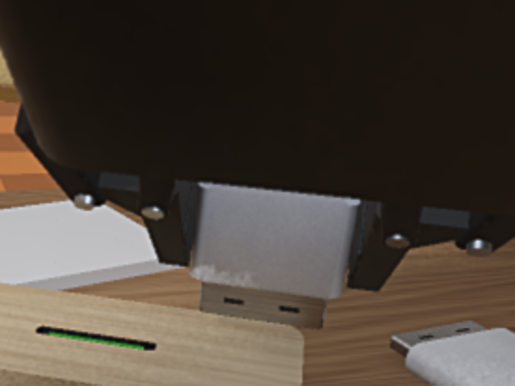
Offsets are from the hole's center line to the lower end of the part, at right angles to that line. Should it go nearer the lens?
Yes
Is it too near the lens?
No
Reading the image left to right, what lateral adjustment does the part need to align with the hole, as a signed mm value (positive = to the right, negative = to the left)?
-41 mm
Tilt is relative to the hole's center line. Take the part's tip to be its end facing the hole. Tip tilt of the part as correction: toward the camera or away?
As correction, the tip should be tilted 2° toward the camera.
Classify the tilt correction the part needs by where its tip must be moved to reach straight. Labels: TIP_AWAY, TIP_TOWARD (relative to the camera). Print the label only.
TIP_TOWARD
